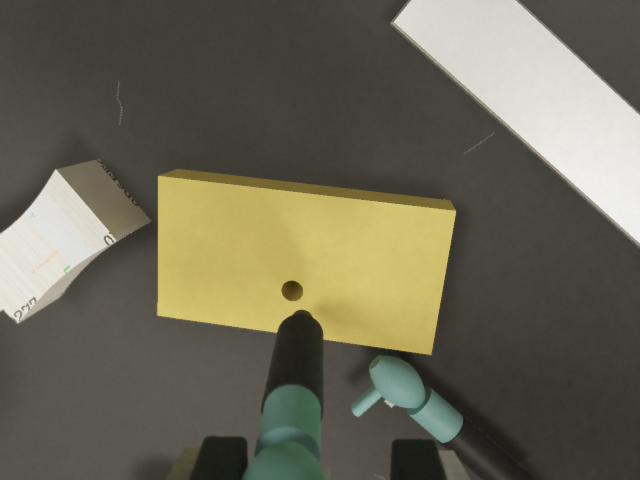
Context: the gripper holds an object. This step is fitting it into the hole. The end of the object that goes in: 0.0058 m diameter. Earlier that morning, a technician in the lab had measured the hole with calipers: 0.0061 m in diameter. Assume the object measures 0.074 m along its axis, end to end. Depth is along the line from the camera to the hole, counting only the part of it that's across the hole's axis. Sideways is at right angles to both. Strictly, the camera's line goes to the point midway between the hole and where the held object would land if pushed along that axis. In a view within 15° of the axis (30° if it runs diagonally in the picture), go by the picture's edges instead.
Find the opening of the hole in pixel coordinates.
(292, 291)
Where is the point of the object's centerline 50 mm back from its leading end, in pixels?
(289, 432)
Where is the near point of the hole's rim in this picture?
(296, 281)
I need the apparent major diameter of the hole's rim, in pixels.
22 px
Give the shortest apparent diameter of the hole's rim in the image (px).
20 px
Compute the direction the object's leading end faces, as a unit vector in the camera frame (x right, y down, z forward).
[0.01, -0.23, 0.97]
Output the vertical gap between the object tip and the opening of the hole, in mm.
10.1 mm
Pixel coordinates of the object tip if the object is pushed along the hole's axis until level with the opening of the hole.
(307, 302)
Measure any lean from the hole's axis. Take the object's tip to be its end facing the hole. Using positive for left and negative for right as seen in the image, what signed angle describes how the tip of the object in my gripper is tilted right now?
5°
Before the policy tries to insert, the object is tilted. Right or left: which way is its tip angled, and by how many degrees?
Left, 5 degrees
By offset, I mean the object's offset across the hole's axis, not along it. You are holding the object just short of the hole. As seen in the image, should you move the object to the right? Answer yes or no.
No
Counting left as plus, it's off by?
-5.2 mm
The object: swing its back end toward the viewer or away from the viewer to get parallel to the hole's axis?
away
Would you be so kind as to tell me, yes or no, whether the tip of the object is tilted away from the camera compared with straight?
Yes
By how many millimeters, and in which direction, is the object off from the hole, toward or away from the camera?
1.3 mm away from the camera
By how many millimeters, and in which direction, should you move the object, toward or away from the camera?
1.3 mm toward the camera
